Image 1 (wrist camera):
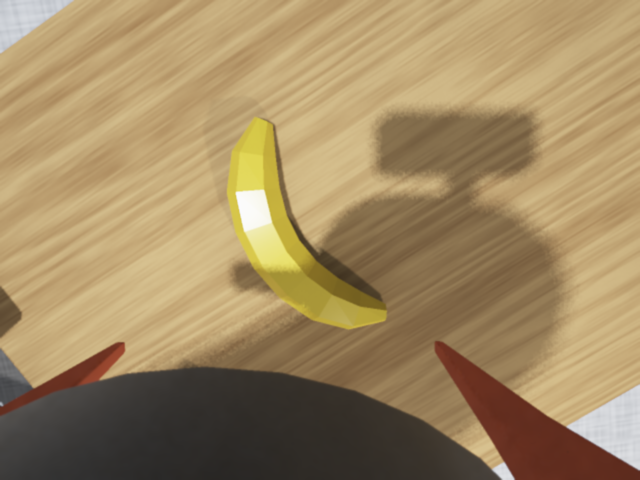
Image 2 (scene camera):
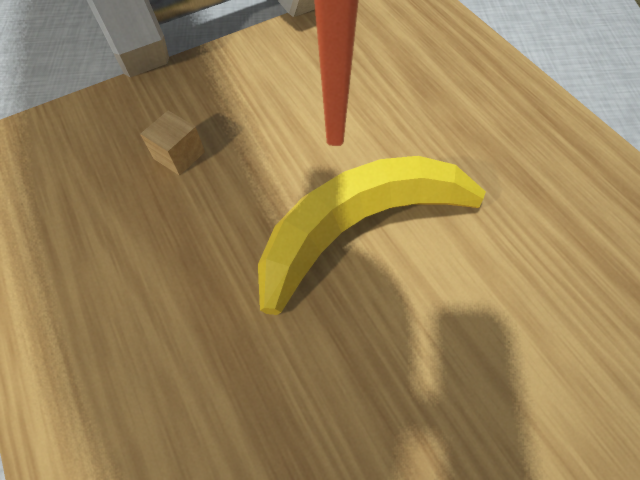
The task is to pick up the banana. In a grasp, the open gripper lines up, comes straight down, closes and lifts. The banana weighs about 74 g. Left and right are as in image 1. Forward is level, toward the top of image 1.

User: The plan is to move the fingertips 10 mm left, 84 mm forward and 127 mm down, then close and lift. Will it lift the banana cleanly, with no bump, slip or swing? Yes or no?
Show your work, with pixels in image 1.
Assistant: Open fingertips: (187, 123) and (364, 124)
Their height above the table: 5 mm
Way in: clear.
The fingers overlap it by 8 mm from their tips.
They meet a corner or a slope.
That's too steep for friction to hold.
Answer: No

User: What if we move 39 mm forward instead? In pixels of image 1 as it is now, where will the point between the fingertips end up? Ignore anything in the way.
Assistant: (279, 231)

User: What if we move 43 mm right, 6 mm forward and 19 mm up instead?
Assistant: (422, 352)

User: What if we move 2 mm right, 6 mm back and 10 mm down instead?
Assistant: (288, 351)

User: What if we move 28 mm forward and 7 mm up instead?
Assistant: (278, 272)
